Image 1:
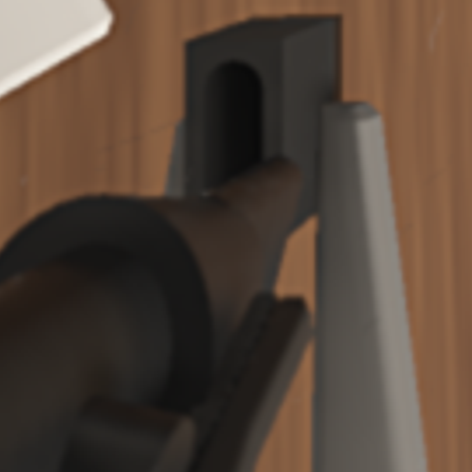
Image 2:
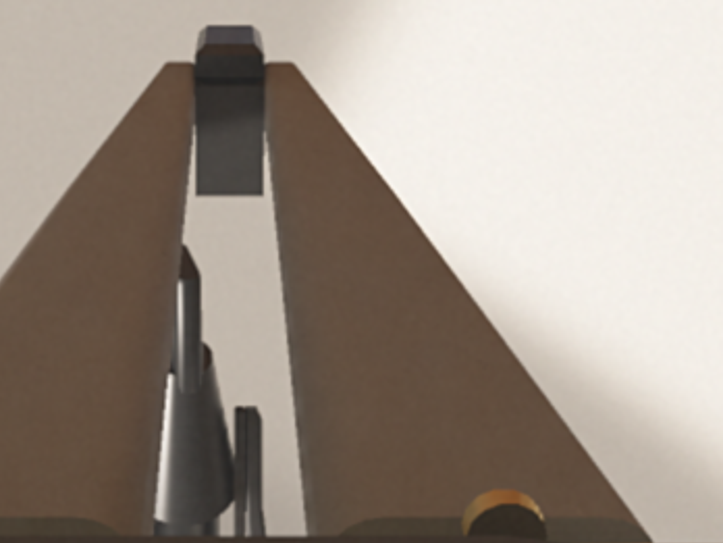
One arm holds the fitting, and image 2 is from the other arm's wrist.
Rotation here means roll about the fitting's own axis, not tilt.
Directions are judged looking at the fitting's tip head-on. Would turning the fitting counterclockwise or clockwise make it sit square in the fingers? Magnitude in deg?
14° clockwise
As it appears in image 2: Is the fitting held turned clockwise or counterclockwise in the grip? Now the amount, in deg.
14° counterclockwise
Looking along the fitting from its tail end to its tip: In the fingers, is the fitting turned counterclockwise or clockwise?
clockwise
